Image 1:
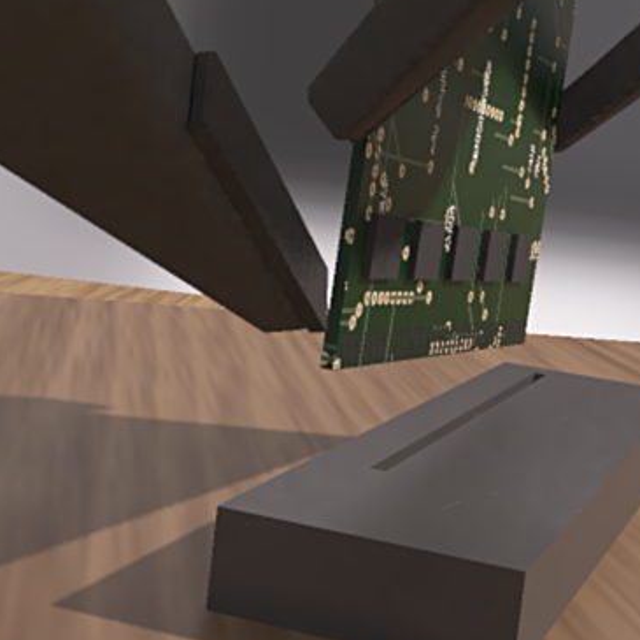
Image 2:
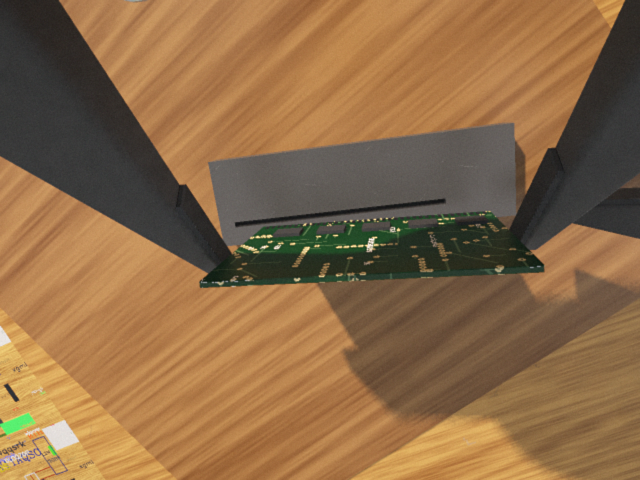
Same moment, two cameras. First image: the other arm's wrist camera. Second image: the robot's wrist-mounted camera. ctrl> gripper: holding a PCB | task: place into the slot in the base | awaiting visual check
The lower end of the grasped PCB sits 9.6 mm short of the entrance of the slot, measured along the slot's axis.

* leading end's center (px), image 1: (442, 353)
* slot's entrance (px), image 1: (474, 412)
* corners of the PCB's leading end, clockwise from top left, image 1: (325, 367), (512, 342), (521, 344), (339, 370)
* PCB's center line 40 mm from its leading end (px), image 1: (487, 53)
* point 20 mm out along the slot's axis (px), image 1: (491, 271)
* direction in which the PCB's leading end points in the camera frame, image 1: [-0.15, 0.99, 0.00]
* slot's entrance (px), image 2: (337, 213)
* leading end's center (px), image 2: (371, 221)
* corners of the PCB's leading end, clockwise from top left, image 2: (268, 226), (484, 211), (484, 215), (268, 230)
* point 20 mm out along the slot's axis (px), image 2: (335, 226)
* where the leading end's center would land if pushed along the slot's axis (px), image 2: (370, 215)
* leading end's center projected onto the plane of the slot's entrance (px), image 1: (434, 424)
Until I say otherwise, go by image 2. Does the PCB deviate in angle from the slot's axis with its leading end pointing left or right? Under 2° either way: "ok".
right
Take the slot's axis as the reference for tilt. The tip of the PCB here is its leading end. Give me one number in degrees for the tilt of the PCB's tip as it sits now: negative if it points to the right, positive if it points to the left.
-4.7°
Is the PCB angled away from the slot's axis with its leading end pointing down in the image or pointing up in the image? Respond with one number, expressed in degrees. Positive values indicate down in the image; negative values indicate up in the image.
-0.3
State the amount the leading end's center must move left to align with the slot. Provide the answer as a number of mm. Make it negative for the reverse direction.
+12
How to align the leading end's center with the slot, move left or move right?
left
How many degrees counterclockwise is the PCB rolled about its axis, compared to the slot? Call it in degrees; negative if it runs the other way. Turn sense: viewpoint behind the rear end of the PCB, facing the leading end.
-1.3
